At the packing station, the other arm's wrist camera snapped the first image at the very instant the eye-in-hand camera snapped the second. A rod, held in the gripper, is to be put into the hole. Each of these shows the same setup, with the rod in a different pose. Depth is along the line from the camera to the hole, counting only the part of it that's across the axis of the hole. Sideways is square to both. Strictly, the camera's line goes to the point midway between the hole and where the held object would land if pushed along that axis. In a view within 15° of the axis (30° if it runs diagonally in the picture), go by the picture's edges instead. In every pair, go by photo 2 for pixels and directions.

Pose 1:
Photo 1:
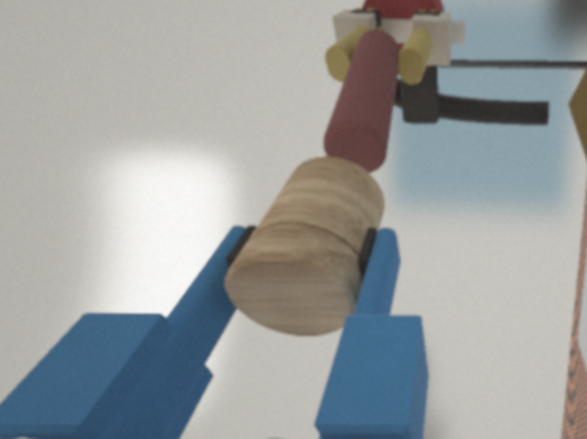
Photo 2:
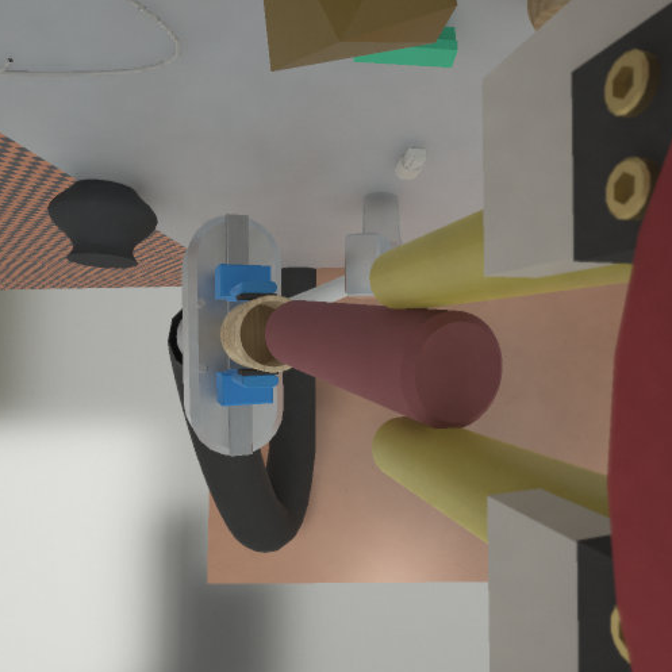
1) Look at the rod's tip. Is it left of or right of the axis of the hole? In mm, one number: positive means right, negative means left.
2.5
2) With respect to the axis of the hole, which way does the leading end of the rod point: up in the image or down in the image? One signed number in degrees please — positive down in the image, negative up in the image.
-5
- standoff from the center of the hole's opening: 26.8 mm

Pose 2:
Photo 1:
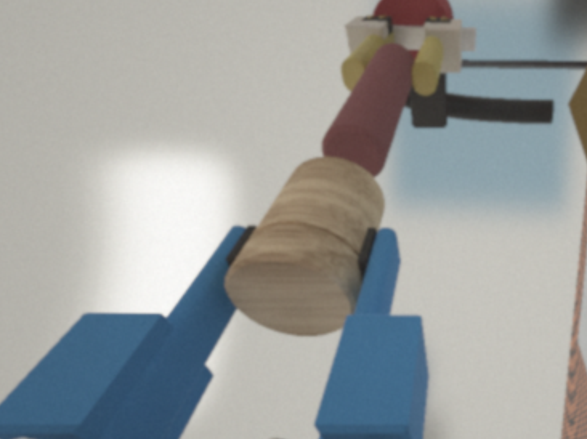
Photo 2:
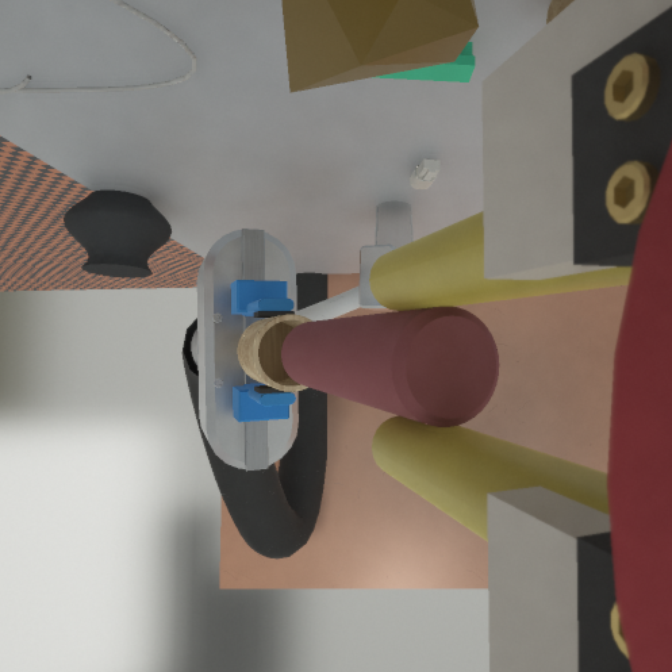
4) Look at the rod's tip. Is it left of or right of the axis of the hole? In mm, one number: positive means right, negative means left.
2.5
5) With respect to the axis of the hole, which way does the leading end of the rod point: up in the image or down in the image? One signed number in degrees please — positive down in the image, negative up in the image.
0
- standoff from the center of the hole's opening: 22.8 mm

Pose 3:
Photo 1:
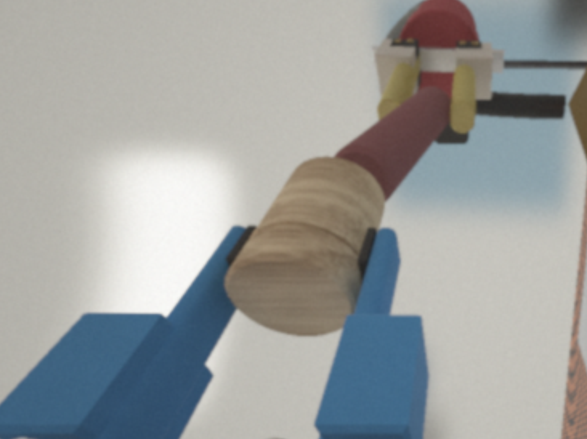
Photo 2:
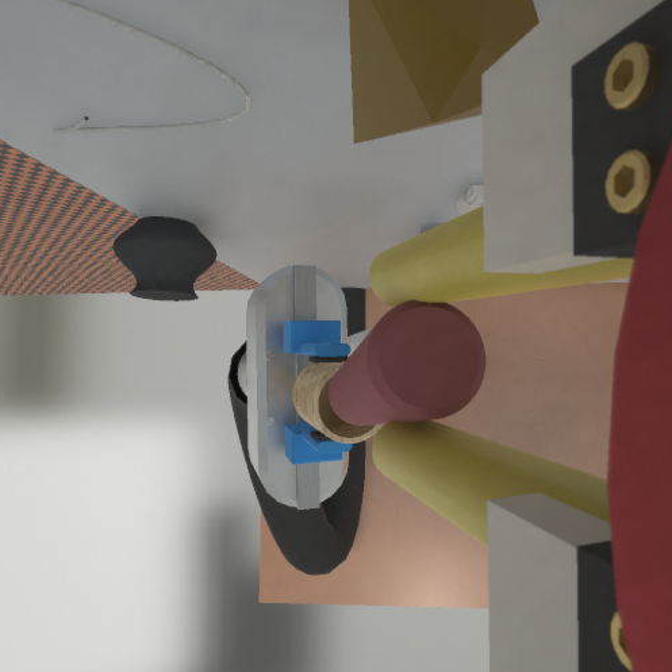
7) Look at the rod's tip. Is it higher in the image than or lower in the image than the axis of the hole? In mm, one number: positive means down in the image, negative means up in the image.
-4.8
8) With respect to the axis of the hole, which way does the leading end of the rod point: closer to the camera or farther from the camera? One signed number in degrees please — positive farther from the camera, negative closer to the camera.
12
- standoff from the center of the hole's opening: 11.2 mm

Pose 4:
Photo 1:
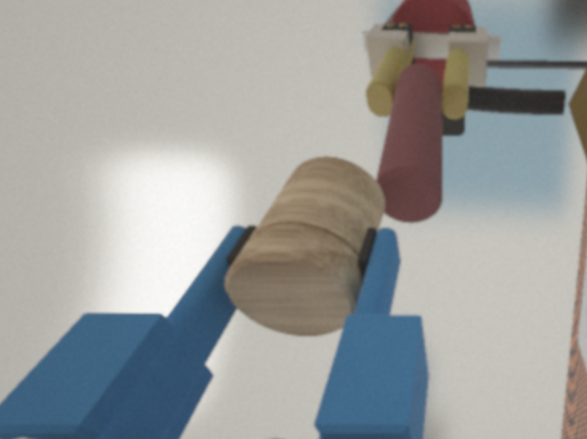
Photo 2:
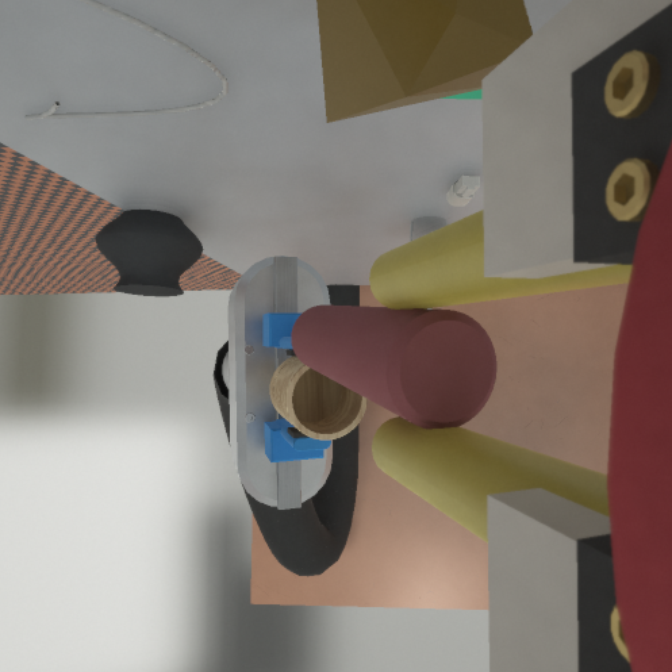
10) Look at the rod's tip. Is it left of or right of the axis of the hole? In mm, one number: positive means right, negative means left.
-2.5
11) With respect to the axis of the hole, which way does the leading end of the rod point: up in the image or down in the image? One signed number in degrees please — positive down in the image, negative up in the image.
-4
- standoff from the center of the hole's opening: 2.4 mm

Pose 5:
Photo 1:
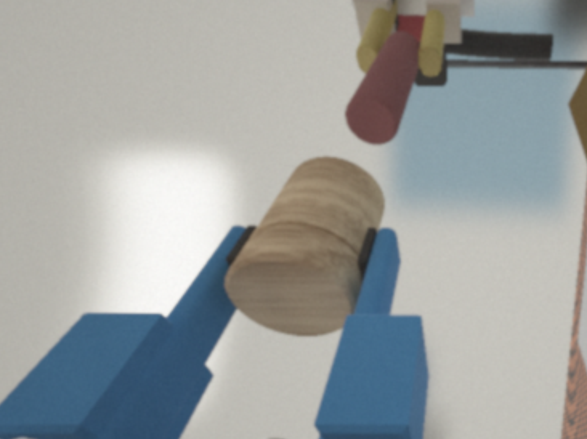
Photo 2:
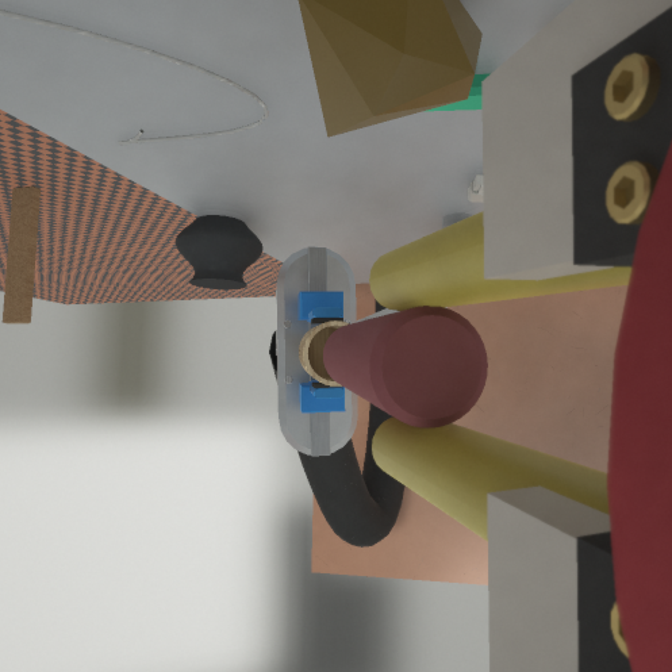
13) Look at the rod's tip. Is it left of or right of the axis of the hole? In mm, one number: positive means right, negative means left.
0.4
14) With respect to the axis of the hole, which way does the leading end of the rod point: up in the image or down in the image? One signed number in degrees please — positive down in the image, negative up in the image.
0
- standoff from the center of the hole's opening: 57.4 mm
